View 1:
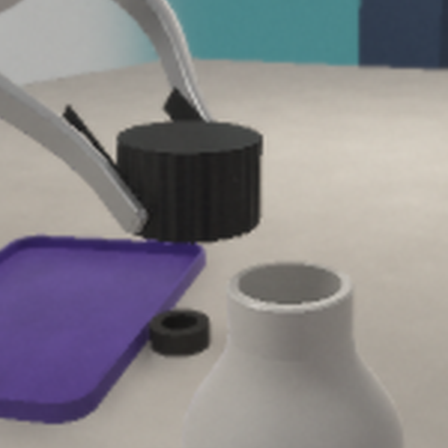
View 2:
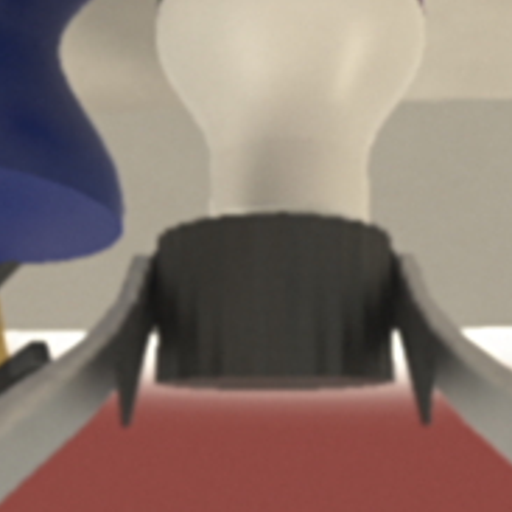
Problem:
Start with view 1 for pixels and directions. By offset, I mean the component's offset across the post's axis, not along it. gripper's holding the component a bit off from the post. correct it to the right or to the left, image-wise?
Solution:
to the right

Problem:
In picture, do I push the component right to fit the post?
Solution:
Yes

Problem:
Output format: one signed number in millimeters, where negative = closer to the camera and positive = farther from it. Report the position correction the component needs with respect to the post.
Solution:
-19.2

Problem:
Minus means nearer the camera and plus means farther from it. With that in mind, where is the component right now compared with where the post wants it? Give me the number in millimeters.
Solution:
+19.2 mm

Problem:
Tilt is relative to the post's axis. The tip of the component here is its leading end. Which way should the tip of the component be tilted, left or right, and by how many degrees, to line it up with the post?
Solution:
Right, 3 degrees
